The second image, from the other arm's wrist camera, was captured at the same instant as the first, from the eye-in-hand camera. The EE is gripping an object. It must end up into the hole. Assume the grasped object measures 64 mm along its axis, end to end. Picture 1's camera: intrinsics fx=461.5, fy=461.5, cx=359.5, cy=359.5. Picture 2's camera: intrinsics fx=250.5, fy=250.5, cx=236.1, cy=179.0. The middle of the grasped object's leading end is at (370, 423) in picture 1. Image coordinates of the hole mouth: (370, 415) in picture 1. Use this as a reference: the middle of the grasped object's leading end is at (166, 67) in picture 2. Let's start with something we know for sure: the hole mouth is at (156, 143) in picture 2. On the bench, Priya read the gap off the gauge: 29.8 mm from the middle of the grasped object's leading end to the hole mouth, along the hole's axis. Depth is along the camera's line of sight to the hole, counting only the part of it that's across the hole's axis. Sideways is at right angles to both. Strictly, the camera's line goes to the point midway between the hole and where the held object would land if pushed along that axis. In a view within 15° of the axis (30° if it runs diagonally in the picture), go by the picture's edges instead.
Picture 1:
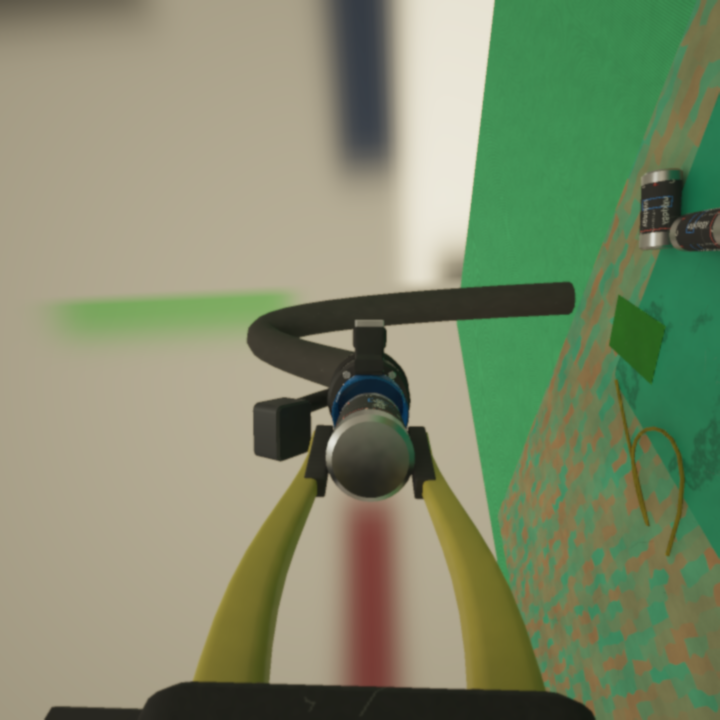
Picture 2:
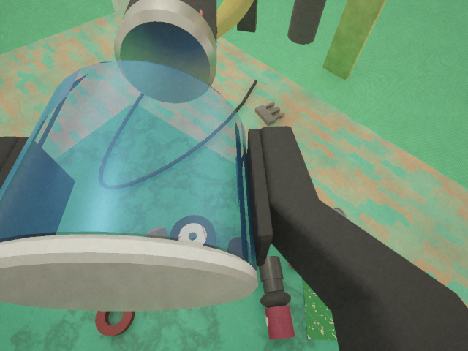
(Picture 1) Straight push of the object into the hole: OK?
Yes. It's lined up and straight, so push it straight in.
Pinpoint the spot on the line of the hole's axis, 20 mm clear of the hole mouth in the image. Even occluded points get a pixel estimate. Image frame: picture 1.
(370, 421)
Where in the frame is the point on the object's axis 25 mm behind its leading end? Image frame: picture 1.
(370, 434)
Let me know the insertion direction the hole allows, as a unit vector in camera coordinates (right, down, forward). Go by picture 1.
[0.02, -0.05, 1.00]
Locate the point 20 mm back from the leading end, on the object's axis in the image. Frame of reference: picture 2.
(173, 33)
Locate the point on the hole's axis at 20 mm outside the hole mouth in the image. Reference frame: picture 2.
(166, 88)
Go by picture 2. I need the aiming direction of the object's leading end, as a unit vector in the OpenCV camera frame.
[0.04, 0.83, -0.55]
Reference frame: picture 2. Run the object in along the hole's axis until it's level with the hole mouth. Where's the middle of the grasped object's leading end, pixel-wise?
(152, 143)
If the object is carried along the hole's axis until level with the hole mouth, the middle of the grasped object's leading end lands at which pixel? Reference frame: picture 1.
(370, 413)
